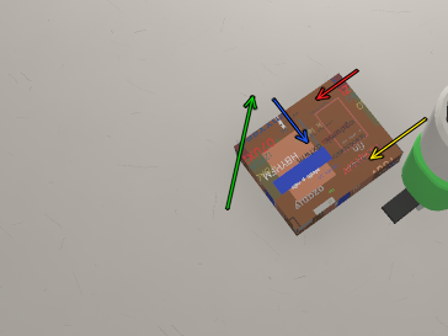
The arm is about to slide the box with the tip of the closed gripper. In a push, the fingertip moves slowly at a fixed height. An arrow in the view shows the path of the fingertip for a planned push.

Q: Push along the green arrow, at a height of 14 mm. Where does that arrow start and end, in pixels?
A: From (227, 208) to (252, 97)

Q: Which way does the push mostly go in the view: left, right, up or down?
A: up

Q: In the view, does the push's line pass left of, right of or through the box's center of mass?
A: Left of it

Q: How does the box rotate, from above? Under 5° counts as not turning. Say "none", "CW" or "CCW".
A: CW
